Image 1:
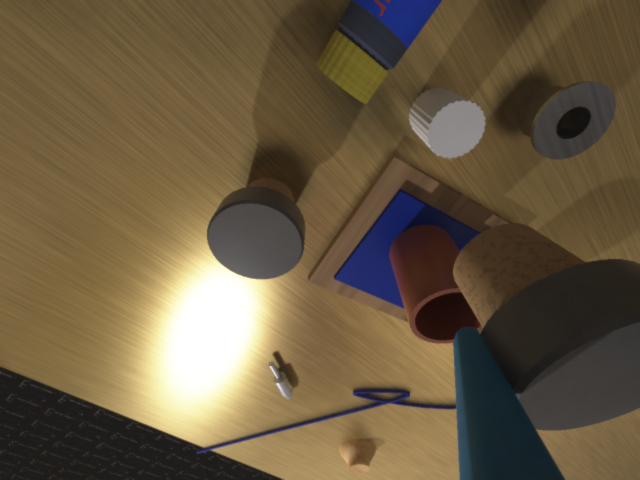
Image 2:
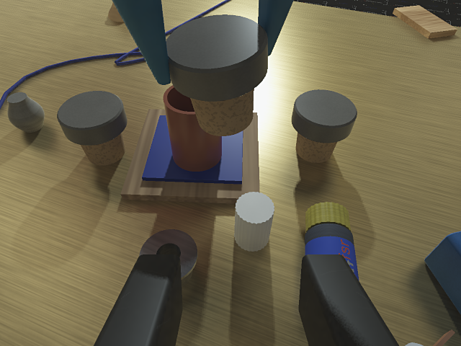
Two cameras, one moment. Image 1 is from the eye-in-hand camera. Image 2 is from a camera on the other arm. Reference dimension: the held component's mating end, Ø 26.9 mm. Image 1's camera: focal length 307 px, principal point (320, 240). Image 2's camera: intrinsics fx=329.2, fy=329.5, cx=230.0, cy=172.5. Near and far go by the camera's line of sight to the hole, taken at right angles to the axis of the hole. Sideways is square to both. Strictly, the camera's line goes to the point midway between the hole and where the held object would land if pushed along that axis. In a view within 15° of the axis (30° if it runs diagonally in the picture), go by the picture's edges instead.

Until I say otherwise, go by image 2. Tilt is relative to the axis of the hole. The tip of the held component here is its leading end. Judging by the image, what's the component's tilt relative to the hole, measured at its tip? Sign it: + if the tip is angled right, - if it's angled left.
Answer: 6.4°

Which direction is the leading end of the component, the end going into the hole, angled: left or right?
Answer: right

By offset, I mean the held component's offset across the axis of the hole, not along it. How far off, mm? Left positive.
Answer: -16 mm

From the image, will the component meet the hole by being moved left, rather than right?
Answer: Yes

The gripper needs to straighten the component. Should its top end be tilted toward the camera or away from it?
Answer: away

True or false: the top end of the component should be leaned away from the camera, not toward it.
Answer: True

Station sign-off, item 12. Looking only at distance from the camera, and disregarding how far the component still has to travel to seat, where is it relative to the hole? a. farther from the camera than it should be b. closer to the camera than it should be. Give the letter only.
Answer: b

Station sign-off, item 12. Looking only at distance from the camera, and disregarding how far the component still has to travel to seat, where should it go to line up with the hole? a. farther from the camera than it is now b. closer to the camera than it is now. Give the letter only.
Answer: a

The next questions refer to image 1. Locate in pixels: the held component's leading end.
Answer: (495, 260)

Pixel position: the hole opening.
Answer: (450, 317)

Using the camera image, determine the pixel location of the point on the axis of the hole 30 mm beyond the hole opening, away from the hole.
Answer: (484, 393)

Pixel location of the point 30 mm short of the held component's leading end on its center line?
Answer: (583, 351)

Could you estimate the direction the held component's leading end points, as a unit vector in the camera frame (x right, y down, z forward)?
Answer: [-0.11, -0.55, 0.82]

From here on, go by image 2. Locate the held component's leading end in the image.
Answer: (225, 116)

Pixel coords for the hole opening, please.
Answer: (192, 96)

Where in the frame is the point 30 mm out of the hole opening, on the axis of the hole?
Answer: (187, 42)

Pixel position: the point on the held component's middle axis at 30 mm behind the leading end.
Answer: (216, 55)

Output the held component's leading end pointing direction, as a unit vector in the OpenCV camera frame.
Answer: [0.09, 0.62, 0.78]

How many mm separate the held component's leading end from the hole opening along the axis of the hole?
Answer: 13 mm

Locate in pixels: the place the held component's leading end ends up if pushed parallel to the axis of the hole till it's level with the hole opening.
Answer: (225, 139)

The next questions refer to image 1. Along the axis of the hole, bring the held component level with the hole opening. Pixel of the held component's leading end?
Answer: (476, 234)
